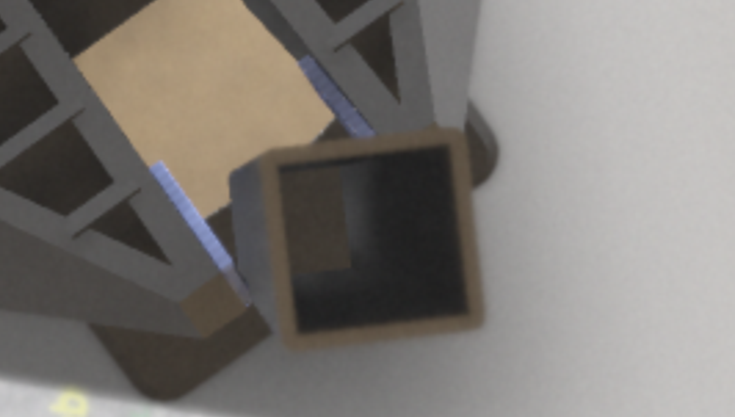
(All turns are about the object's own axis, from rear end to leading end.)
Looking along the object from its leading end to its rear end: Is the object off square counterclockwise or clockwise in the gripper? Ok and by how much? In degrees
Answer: Clockwise, 29°
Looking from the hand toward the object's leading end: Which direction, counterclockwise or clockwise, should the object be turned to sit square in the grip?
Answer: Clockwise
